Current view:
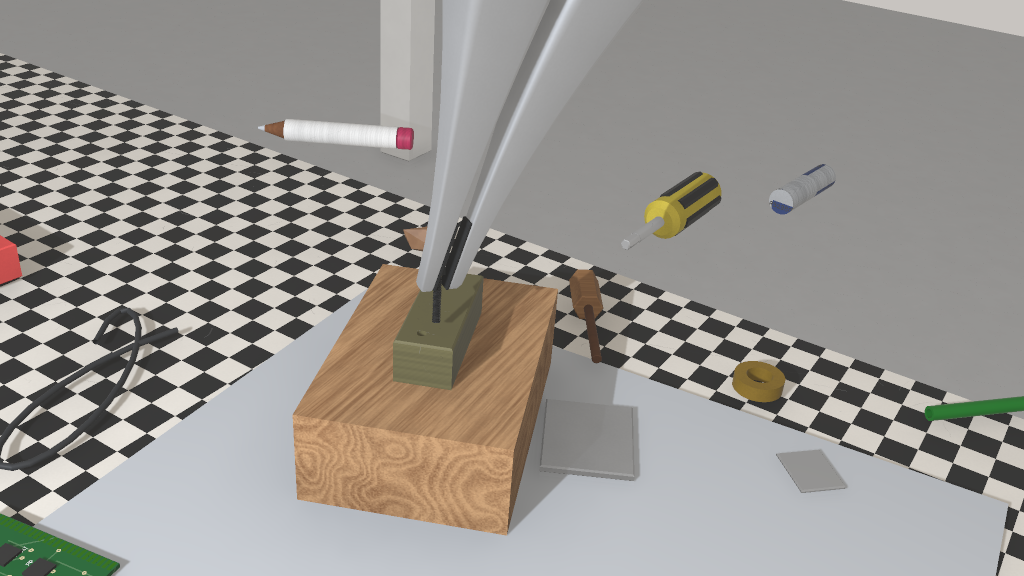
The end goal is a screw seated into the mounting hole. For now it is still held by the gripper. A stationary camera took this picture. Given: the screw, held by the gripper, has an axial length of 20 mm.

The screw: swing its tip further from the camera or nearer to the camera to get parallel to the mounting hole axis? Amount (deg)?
17.9° further
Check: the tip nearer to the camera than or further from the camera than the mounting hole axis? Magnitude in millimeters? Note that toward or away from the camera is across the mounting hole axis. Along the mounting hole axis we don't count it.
2 mm further
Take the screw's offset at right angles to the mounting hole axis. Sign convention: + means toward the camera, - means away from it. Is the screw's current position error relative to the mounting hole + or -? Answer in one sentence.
The error is -.
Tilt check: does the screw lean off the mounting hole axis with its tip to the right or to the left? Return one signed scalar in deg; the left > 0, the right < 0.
+0.5
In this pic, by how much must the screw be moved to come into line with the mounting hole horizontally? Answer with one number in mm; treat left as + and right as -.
+5 mm
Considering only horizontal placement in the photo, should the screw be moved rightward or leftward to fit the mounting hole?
It should be moved leftward.
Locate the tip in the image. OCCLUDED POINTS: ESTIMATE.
(436, 322)
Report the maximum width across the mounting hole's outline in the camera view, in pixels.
10
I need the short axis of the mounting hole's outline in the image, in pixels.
5
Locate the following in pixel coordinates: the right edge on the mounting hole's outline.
(426, 333)
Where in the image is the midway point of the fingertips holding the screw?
(437, 286)
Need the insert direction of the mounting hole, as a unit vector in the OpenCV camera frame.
[-0.06, 0.86, 0.50]
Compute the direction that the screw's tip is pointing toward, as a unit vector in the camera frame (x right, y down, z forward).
[-0.05, 0.98, 0.21]
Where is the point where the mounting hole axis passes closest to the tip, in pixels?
(422, 324)
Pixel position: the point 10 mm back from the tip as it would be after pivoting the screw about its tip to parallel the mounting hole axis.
(436, 297)
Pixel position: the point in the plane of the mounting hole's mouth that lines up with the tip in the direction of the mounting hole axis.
(435, 331)
